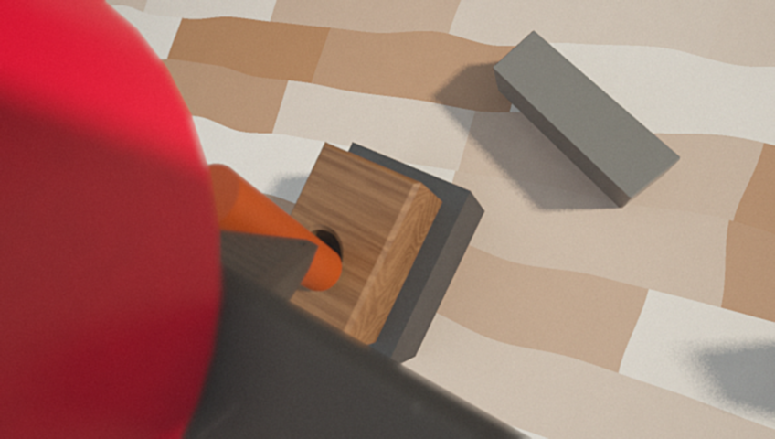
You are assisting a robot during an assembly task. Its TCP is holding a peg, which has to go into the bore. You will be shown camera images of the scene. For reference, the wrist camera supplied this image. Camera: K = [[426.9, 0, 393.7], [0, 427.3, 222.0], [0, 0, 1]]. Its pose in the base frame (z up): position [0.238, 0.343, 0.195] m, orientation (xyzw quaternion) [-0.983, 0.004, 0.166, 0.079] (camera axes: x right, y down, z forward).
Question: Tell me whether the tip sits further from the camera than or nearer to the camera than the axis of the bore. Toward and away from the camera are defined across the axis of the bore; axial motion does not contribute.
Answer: nearer

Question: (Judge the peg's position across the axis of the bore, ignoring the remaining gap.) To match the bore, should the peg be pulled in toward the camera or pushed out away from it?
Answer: Pushed out

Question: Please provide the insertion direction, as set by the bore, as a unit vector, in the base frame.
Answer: [0.00, 0.00, -1.00]

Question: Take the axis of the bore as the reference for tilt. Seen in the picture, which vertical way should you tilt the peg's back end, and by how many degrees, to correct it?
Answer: Down, 12°

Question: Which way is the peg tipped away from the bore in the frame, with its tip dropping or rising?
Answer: dropping

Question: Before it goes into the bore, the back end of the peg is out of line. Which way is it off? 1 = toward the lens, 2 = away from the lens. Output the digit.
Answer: 1

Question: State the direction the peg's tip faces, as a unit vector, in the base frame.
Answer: [-0.08, -0.20, -0.98]

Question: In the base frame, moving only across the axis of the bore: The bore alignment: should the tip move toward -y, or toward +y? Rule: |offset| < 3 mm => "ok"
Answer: +y
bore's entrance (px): [315, 254]
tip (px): [320, 269]
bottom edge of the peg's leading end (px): [315, 291]
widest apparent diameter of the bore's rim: 51 px
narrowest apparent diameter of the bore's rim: 44 px
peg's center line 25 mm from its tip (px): [283, 244]
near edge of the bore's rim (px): [338, 257]
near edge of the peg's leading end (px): [341, 272]
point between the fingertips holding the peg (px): [278, 238]
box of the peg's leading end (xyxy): [300, 248, 341, 291]
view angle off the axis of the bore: 30 deg
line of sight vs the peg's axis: 28 deg
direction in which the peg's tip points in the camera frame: [0.24, 0.36, 0.90]
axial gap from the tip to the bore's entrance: 3 mm
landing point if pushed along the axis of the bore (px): [324, 269]
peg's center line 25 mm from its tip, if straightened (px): [273, 264]
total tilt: 13 deg
